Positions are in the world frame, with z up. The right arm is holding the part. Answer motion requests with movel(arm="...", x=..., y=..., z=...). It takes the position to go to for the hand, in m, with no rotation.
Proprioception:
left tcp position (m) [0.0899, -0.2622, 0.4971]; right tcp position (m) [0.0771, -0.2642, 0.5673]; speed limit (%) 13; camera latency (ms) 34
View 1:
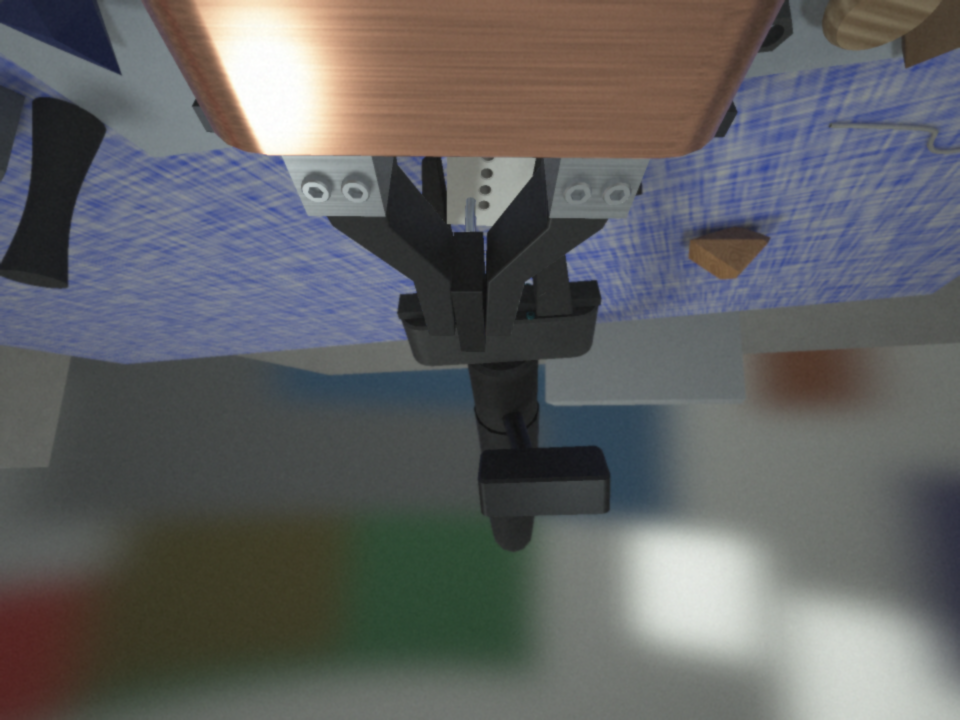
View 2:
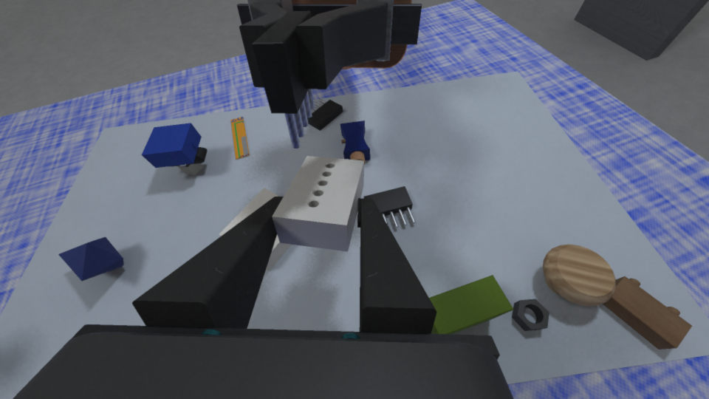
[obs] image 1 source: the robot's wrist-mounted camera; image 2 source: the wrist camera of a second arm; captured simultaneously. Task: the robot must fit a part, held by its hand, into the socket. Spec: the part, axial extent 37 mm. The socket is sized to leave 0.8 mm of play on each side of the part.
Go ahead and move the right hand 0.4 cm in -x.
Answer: movel(arm="right", x=0.0731, y=-0.2642, z=0.5673)
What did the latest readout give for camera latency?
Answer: 34 ms
